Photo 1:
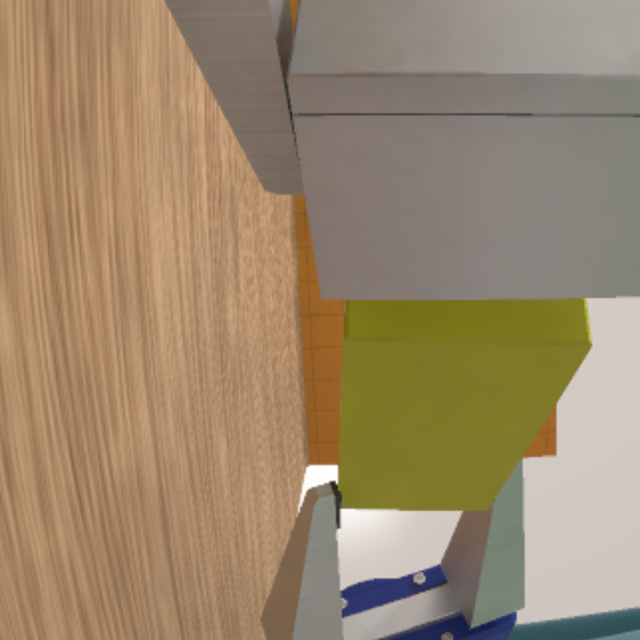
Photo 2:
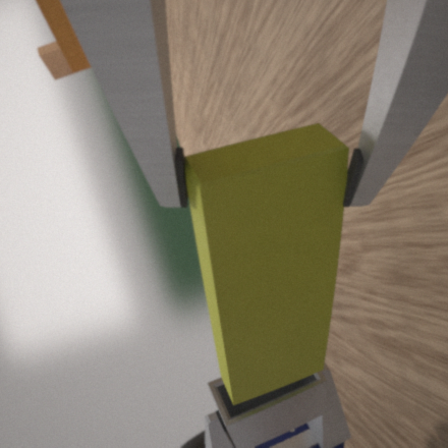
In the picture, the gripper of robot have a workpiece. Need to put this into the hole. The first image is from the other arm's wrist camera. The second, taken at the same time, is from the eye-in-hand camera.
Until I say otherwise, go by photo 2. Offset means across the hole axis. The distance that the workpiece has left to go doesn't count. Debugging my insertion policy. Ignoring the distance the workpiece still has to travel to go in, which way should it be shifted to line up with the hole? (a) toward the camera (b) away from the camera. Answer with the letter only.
b
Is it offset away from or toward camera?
Toward
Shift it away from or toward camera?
Away
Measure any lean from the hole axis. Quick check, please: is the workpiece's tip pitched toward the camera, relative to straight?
Yes
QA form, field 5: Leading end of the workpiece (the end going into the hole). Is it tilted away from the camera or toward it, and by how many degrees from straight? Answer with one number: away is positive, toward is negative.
-5°
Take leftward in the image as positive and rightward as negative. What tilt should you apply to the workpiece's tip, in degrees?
-4°
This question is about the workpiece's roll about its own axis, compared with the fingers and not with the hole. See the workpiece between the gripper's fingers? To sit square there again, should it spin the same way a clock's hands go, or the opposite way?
It should spin the same way as a clock's hands, by 20°.
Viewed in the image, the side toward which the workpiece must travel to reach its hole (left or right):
Left
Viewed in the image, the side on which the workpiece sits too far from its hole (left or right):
Right
